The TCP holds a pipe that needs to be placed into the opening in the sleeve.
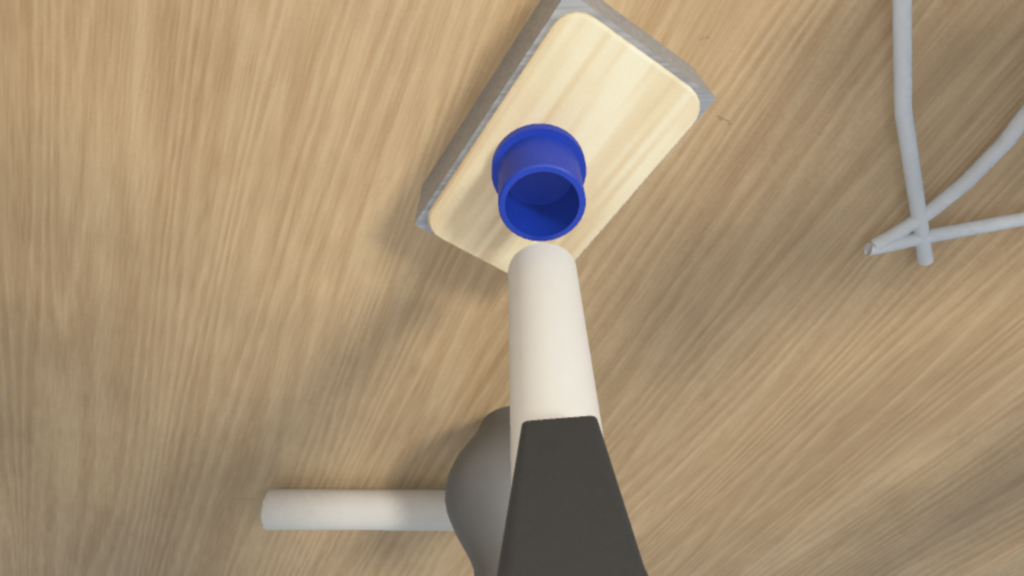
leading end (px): (542,271)
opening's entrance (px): (542,205)
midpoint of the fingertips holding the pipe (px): (564,465)
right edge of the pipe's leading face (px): (576,268)
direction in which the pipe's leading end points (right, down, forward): [-0.01, -0.60, 0.80]
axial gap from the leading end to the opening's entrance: 0.0016 m
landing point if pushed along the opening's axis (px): (541,268)
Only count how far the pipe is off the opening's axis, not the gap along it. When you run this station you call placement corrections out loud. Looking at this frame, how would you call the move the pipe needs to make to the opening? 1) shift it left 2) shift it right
2
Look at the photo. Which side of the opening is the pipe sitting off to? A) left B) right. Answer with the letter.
A
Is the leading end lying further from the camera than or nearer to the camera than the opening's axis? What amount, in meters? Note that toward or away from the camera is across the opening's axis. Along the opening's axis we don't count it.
0.0201 m further
